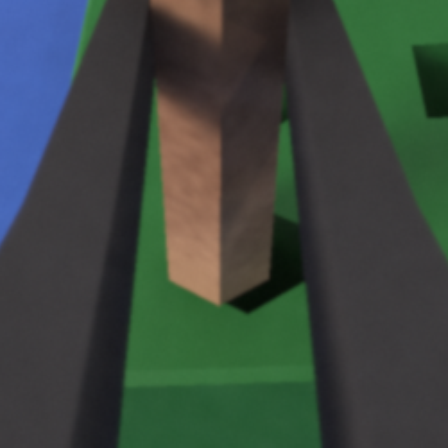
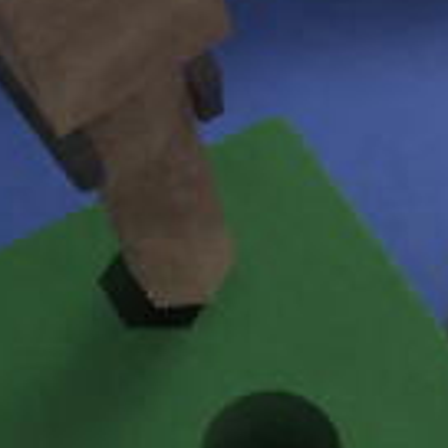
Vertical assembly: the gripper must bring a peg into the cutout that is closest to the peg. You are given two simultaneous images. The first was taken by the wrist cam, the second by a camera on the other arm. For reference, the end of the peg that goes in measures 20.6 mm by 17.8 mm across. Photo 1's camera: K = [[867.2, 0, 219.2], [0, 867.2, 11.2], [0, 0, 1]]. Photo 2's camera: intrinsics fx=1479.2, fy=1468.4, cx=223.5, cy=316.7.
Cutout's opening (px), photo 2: [159, 280]
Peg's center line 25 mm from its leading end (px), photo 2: [159, 199]
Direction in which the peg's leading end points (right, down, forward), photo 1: [0.00, 0.74, 0.68]
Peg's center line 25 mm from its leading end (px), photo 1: [219, 170]
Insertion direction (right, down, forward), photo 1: [0.11, 0.75, 0.65]
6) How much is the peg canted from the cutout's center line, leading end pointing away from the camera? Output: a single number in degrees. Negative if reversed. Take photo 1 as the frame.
2
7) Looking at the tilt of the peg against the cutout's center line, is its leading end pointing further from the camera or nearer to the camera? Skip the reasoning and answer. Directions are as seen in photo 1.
Further
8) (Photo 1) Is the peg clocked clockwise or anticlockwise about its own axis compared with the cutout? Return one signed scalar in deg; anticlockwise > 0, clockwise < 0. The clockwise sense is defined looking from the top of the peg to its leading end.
2
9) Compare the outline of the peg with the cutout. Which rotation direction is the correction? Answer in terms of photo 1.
Clockwise
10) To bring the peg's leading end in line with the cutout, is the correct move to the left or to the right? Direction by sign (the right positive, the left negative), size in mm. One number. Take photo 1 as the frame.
5.2
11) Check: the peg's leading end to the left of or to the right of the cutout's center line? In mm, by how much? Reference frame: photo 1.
5.2 mm left
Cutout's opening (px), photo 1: [247, 255]
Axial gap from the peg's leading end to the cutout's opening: 1.3 mm
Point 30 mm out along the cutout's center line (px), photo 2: [148, 197]
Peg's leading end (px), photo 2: [182, 263]
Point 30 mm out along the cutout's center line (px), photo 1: [231, 150]
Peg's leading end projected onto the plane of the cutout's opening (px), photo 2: [182, 267]
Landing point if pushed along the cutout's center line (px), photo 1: [219, 257]
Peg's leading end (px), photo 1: [218, 253]
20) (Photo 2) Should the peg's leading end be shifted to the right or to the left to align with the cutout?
Left
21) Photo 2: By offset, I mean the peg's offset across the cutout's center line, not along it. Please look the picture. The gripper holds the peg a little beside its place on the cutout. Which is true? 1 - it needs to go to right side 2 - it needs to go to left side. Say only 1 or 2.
2
